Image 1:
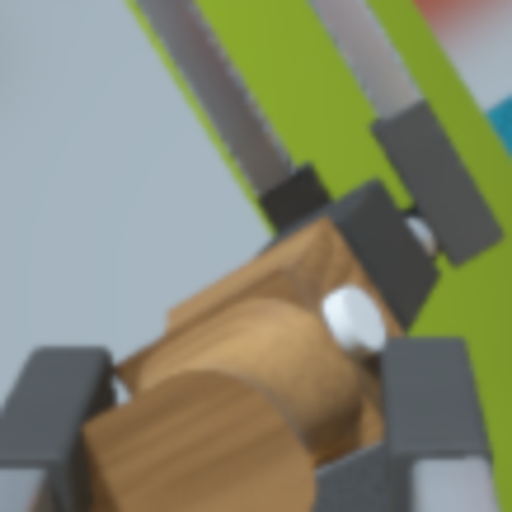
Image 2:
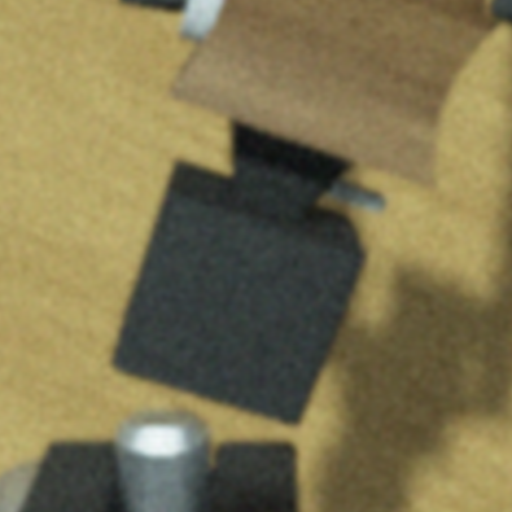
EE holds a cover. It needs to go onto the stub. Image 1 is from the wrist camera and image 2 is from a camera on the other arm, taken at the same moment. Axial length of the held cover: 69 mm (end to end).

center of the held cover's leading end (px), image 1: (355, 258)
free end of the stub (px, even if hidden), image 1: (399, 253)
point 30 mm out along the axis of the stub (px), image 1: (393, 263)
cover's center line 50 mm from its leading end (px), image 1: (244, 402)
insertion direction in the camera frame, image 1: [0.08, -0.08, 0.99]
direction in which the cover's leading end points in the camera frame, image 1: [0.28, -0.38, 0.88]
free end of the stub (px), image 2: (162, 418)
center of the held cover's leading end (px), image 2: (206, 368)
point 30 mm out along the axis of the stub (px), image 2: (149, 196)
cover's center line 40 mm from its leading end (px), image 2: (324, 48)
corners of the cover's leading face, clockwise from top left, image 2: (123, 313), (291, 367), (300, 430), (107, 370)
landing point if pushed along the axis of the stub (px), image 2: (209, 433)
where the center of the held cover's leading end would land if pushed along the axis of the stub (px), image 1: (358, 255)

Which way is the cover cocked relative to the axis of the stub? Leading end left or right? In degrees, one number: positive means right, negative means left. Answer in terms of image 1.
12

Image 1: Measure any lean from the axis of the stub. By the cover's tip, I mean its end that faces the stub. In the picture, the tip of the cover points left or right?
right

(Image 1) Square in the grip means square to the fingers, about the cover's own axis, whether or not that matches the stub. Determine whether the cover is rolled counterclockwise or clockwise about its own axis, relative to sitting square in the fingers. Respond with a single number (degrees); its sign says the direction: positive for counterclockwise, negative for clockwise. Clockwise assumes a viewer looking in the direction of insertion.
33

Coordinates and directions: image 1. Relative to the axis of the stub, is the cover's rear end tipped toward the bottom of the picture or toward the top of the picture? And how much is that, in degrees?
down, 18°

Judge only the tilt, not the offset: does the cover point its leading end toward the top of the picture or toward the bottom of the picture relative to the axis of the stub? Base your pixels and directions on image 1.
up

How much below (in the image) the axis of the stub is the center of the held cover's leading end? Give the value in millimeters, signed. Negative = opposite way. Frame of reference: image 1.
0.3

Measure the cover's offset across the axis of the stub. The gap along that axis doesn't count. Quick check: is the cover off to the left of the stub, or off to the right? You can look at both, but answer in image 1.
It's off to the left.

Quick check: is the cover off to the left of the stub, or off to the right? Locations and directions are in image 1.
It's off to the left.
